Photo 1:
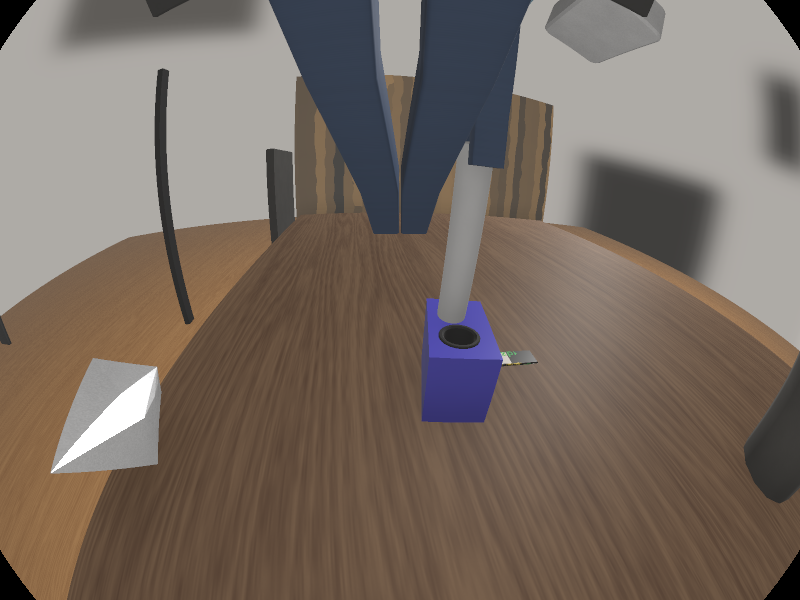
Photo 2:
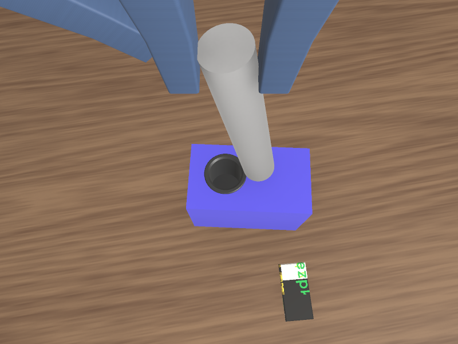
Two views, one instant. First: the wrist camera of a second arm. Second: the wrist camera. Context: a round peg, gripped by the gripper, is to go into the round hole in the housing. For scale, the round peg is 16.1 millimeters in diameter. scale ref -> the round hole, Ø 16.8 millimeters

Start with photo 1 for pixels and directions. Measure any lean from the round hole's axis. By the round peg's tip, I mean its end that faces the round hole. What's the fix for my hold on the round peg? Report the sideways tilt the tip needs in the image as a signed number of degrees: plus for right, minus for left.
3°
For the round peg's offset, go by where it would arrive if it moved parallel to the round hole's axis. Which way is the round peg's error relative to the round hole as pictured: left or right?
Left
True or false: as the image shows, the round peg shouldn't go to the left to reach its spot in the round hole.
True
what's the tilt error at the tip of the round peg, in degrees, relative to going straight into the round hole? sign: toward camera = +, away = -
-10°
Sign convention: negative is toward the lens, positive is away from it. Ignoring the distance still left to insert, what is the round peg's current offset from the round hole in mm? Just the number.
16
